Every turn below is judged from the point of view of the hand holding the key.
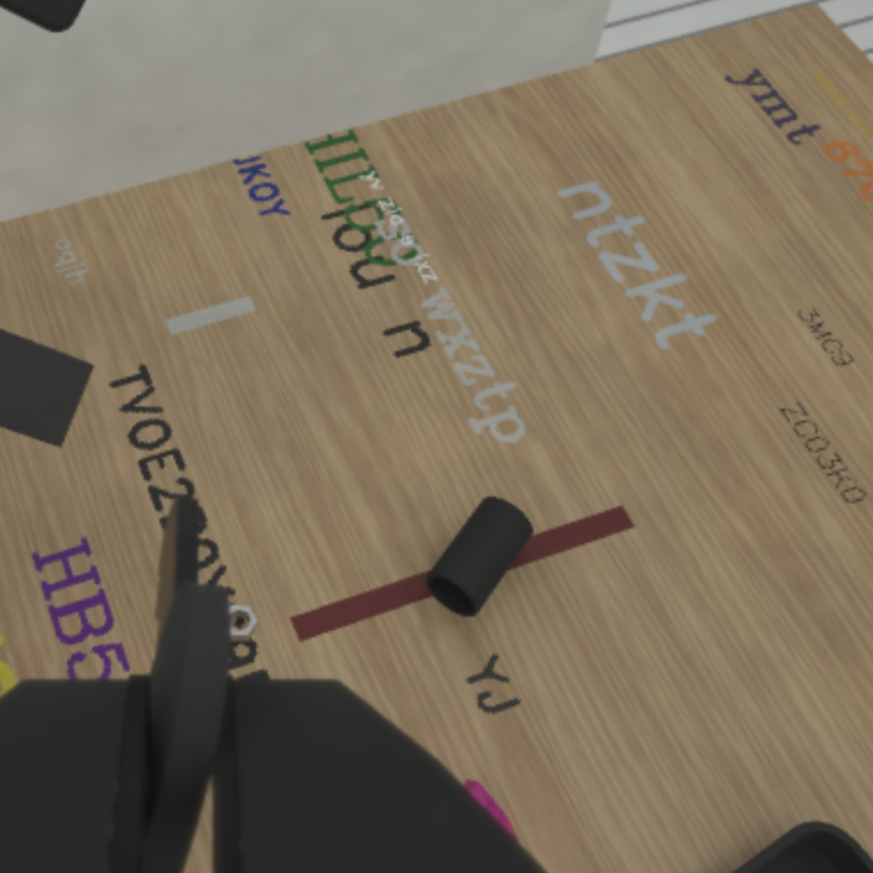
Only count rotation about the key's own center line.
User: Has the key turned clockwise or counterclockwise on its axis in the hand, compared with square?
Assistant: Clockwise

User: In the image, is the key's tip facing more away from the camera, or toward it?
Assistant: Away

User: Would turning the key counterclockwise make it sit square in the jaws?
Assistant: Yes
